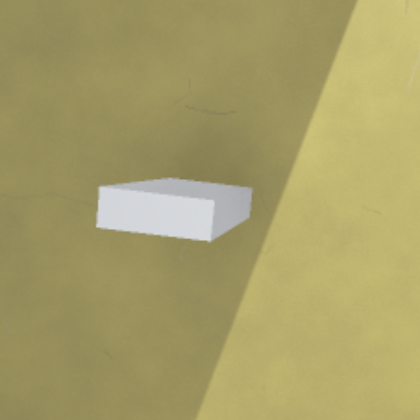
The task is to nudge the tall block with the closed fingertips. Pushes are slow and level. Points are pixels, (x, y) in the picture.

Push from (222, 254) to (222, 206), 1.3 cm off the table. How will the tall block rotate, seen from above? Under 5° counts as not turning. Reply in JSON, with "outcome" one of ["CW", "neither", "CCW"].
{"outcome": "CCW"}
